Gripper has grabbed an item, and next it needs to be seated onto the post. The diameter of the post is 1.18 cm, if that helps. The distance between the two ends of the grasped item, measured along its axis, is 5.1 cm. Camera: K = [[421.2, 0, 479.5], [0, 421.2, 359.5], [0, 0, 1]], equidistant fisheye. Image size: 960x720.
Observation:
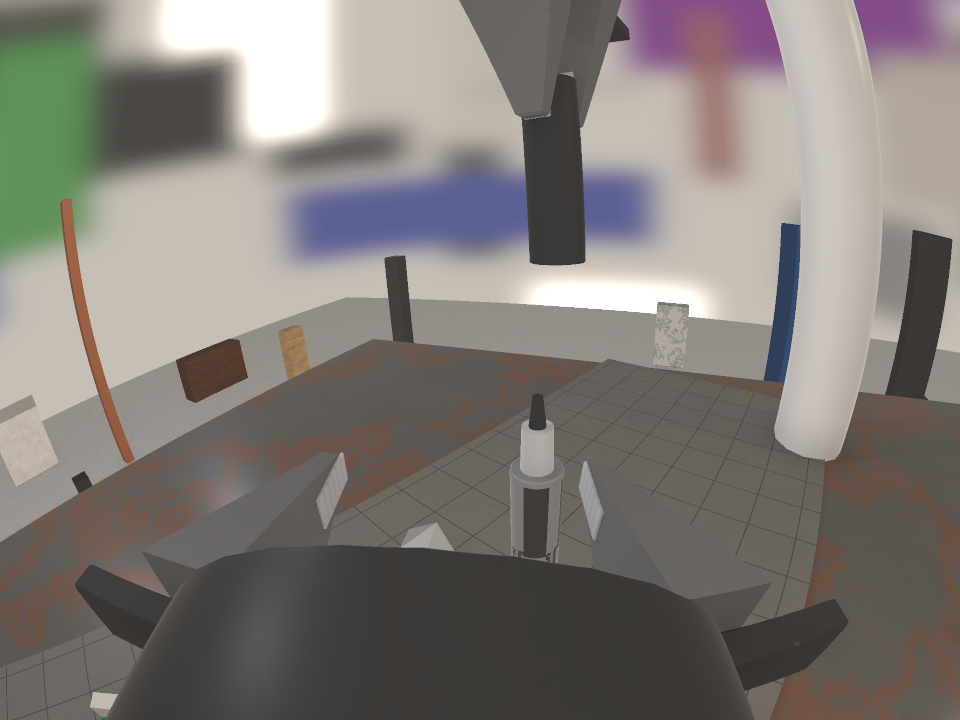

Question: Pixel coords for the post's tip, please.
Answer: (537, 396)
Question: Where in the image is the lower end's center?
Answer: (557, 261)
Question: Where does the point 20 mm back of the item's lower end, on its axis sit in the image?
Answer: (554, 189)
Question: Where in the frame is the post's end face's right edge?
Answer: (543, 396)
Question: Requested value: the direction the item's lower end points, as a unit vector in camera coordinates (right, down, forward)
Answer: [0.06, 0.94, 0.34]
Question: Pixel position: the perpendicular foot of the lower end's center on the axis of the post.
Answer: (535, 260)
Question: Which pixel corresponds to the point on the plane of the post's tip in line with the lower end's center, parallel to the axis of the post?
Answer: (557, 403)
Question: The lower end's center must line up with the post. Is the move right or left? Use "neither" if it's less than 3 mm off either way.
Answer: Left
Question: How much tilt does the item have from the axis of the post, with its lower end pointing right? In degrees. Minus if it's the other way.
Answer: 1
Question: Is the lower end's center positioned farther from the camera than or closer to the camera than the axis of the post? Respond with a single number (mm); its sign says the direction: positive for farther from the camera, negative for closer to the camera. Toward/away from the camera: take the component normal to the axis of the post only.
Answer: -5.0
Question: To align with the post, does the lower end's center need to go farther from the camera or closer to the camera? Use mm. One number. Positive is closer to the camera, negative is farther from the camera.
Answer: -5.0
